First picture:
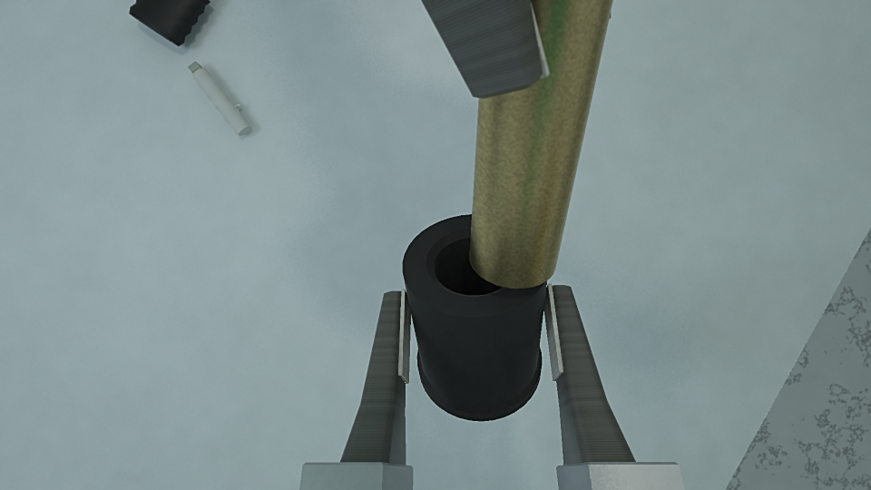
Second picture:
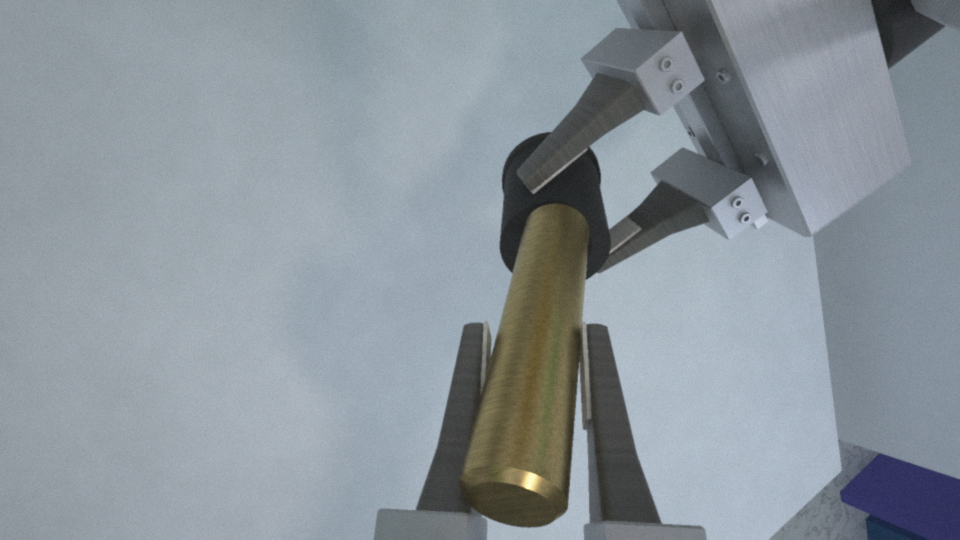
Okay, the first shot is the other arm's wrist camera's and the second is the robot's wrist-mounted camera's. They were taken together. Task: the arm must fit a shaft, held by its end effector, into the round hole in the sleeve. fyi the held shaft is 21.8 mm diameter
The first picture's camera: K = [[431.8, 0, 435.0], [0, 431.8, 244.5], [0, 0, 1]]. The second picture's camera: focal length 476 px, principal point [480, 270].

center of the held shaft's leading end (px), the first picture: [511, 265]
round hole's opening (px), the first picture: [474, 259]
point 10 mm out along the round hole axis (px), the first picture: [472, 232]
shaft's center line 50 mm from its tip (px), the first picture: [538, 60]
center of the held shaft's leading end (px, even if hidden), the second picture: [557, 227]
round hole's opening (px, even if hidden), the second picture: [554, 247]
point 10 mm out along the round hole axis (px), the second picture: [555, 265]
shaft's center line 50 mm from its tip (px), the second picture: [539, 333]
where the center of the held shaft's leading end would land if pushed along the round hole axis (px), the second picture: [556, 221]
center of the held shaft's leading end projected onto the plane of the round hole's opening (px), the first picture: [511, 276]

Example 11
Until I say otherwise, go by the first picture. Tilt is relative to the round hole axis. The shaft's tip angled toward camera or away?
toward

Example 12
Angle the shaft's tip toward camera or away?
away

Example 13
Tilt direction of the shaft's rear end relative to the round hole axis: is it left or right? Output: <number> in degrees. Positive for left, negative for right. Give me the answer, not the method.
-5

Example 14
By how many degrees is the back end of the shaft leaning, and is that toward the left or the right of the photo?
5°, toward the right.

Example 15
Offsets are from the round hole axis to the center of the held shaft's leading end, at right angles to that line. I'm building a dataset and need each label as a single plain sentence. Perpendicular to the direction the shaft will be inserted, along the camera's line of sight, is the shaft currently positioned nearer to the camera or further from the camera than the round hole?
It is positioned nearer to the camera.

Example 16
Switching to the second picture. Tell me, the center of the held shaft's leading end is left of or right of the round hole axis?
right

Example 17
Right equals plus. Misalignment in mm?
1.3 mm
